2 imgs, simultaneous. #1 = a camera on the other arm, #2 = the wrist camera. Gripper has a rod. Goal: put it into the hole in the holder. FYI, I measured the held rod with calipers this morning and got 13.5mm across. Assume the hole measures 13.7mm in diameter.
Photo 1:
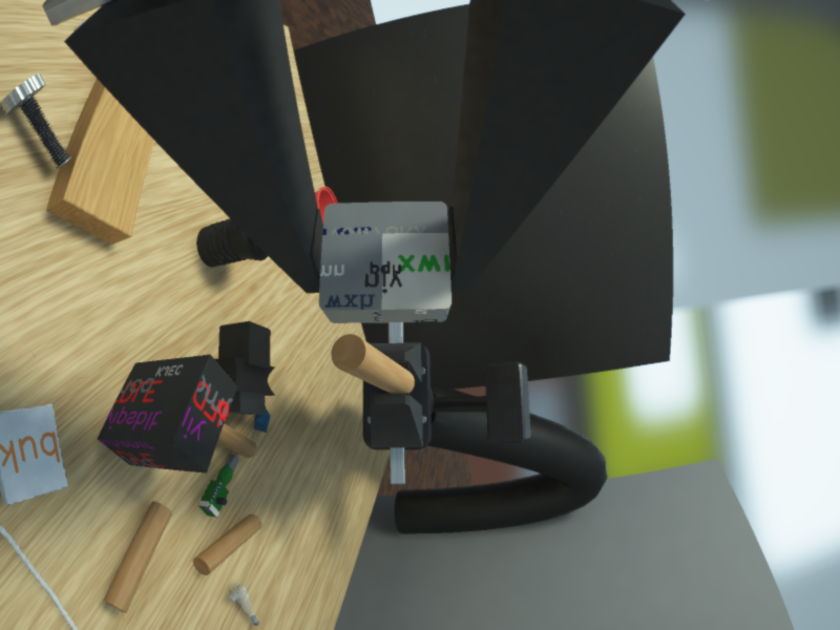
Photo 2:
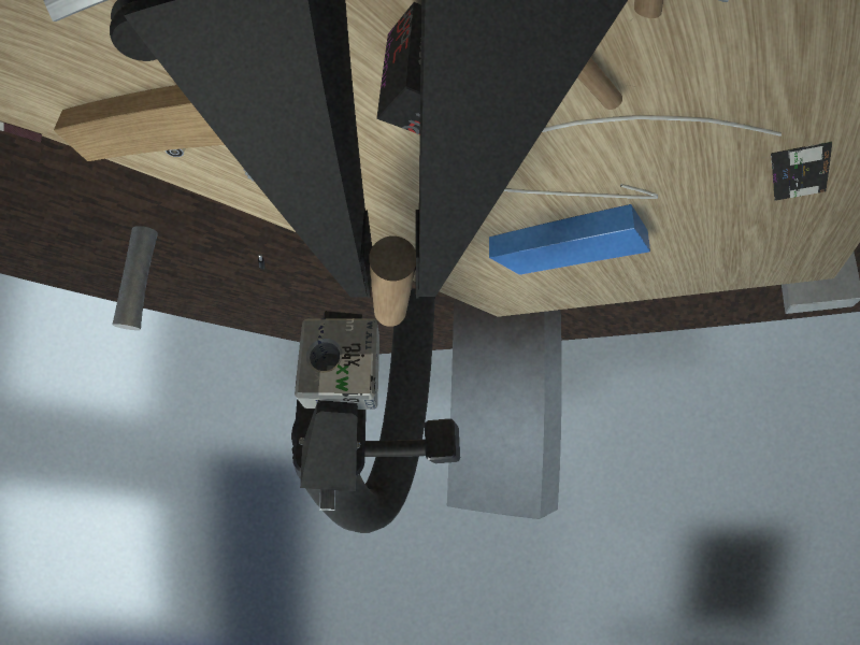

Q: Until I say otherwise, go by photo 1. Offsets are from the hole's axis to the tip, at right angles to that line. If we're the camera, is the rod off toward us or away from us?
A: toward us

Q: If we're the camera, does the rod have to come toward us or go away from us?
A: away from us

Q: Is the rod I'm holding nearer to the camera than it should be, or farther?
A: It's nearer than it should be.

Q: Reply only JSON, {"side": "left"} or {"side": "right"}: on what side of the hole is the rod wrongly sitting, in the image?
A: {"side": "left"}

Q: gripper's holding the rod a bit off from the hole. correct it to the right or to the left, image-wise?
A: to the right

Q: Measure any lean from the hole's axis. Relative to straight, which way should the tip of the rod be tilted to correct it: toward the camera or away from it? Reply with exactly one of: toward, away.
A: toward

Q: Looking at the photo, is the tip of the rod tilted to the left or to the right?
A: To the left.
